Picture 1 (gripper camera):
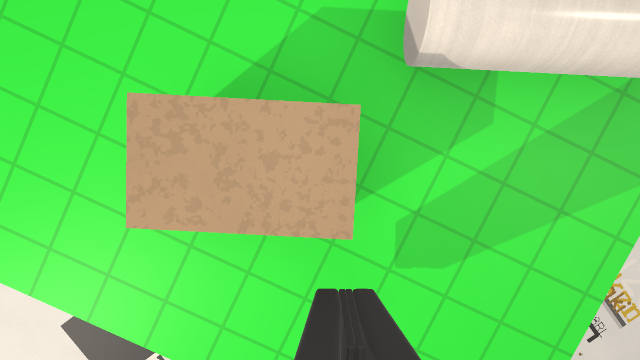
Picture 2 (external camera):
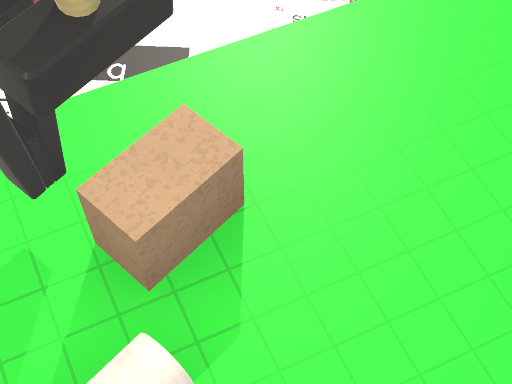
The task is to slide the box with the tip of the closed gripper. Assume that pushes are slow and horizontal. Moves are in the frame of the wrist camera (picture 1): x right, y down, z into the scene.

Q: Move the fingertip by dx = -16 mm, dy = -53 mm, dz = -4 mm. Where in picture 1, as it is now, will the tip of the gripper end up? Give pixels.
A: (303, 182)

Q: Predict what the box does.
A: It slides, and turns counterclockwise by about 20° (seen from above).

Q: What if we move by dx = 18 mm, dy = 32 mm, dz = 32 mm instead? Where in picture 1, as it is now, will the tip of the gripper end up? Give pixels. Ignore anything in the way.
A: (377, 354)
